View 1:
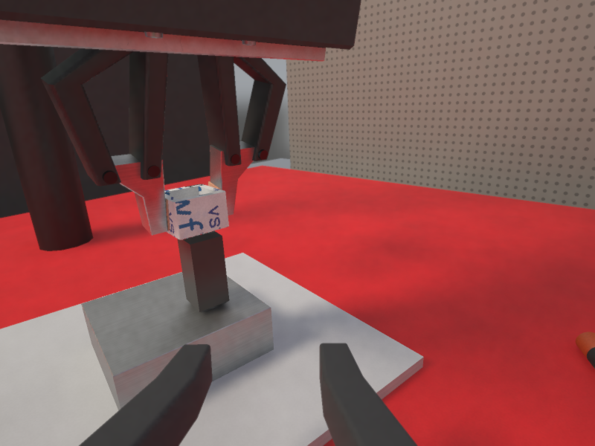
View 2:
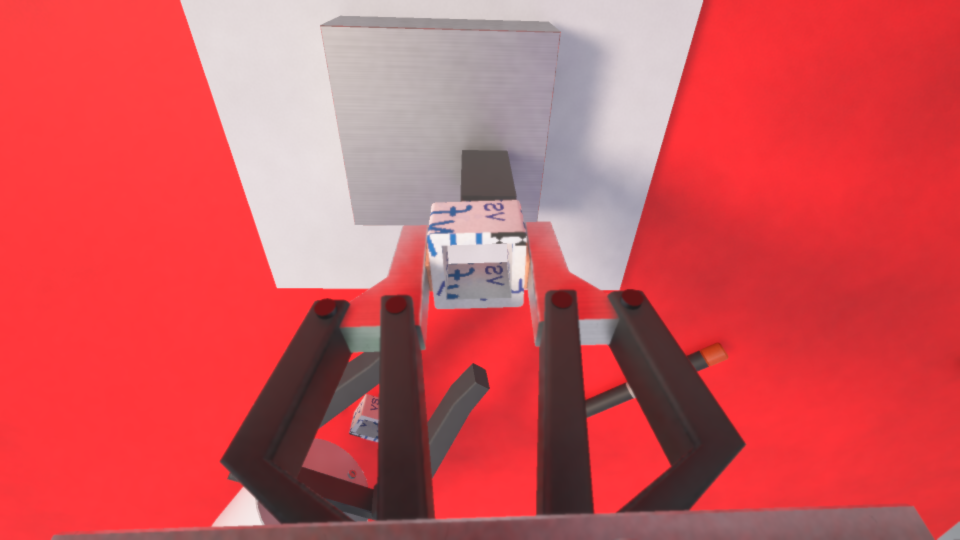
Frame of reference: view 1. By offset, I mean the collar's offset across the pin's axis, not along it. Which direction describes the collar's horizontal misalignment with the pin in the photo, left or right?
Left

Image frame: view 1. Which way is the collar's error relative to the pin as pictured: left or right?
Left

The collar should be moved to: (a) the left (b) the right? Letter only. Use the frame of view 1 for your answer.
b

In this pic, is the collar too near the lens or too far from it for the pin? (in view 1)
Too near

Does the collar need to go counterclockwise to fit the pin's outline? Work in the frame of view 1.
No
